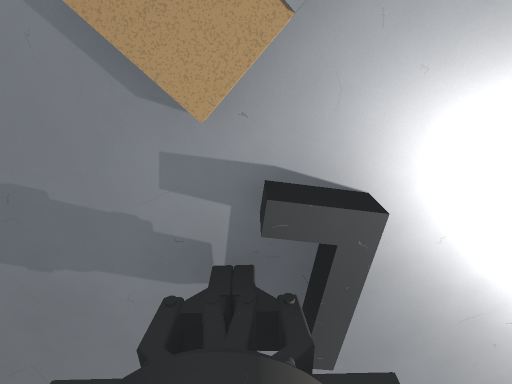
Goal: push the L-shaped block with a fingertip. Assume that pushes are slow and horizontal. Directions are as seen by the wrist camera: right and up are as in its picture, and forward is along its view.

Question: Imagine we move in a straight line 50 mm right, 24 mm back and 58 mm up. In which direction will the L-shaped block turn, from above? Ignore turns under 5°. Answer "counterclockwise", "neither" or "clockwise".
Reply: clockwise

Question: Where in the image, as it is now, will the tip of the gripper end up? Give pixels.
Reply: (362, 151)
